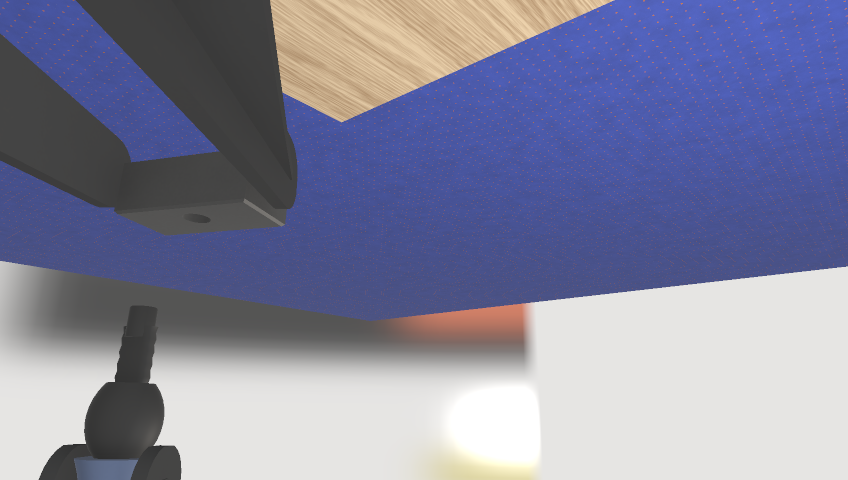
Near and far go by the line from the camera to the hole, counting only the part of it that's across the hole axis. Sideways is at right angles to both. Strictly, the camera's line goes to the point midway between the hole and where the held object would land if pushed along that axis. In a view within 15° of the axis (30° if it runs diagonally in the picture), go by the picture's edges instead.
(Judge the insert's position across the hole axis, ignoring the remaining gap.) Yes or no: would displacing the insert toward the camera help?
Yes

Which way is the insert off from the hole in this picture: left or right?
left

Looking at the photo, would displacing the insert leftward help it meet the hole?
No
